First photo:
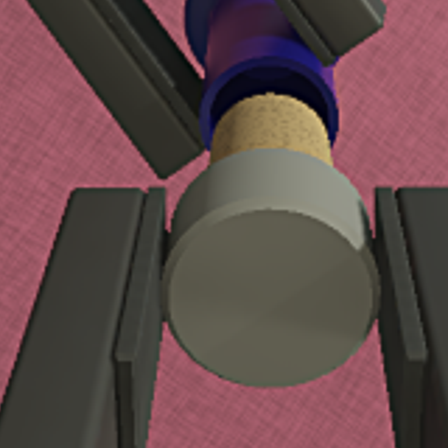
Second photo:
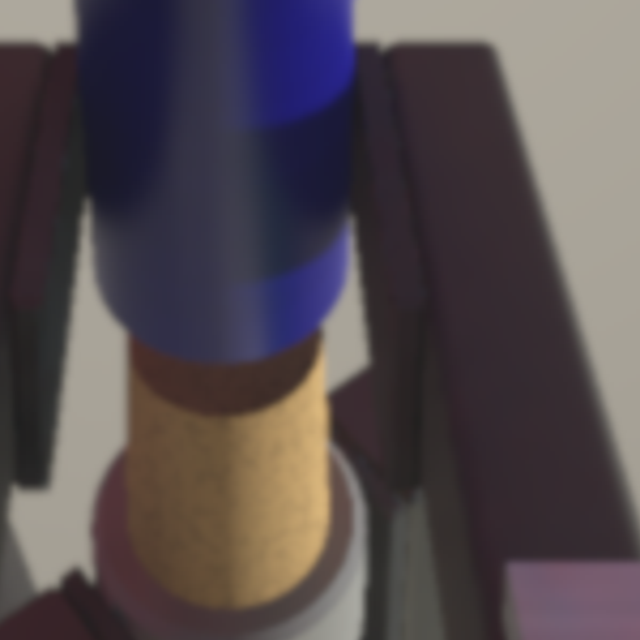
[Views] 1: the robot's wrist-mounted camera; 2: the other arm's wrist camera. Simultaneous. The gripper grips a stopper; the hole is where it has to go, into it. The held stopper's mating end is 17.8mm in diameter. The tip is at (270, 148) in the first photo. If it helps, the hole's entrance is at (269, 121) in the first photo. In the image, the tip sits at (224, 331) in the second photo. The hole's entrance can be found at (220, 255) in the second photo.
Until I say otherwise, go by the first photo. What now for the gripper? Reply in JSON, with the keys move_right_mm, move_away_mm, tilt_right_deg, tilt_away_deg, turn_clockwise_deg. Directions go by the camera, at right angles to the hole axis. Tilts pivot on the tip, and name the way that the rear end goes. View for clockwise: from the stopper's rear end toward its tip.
{"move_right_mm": -0.1, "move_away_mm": 0.1, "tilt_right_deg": 0, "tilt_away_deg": 0, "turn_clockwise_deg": 0}

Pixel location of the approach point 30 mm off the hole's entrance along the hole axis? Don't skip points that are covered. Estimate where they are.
(270, 227)

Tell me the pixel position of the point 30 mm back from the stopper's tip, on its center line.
(270, 266)

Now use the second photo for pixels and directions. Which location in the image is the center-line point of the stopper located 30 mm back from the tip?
(228, 560)

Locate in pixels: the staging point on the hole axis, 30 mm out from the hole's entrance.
(227, 495)

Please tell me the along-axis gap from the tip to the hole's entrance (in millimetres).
8.9 mm

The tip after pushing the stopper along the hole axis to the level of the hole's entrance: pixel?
(222, 255)

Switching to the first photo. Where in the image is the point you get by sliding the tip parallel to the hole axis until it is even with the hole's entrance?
(269, 120)
